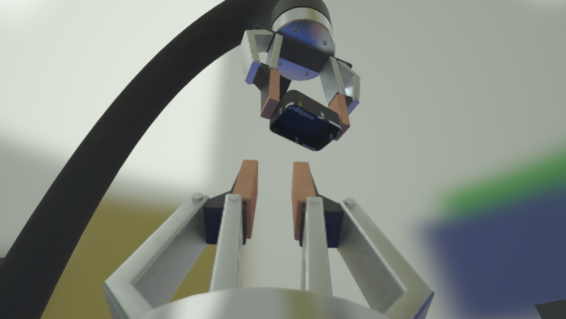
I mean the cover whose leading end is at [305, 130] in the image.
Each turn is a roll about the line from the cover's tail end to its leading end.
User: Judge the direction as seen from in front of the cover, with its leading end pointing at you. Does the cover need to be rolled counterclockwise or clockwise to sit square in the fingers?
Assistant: counterclockwise
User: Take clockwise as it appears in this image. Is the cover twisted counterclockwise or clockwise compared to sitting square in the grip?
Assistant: clockwise
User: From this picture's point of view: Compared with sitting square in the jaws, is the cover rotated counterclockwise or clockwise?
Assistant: clockwise
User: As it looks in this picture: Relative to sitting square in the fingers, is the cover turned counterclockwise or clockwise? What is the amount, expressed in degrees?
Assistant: 11° clockwise
